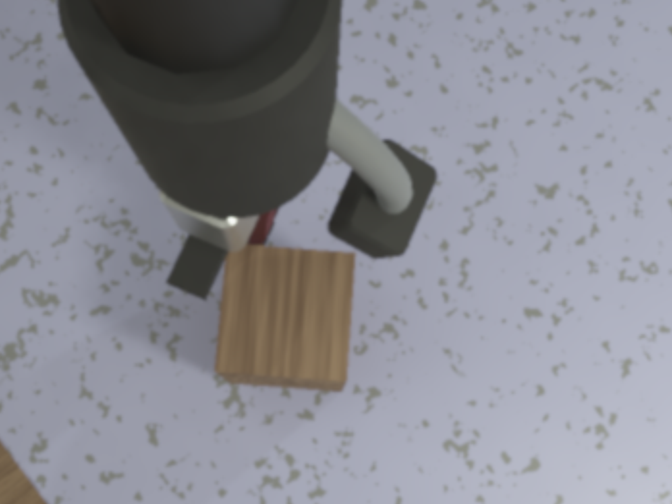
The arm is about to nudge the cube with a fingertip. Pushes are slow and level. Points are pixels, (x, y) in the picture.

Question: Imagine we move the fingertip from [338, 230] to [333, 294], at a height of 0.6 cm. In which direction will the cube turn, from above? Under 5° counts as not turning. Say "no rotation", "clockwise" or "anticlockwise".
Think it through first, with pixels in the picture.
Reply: In the picture, it goes mostly down.
The center of mass is at [288, 323]. Projected to the push's height, it's at [290, 331].
The push's line passes right of the center of mass.
Pushing down, right of the center of mass, turns it clockwise.
Answer: clockwise
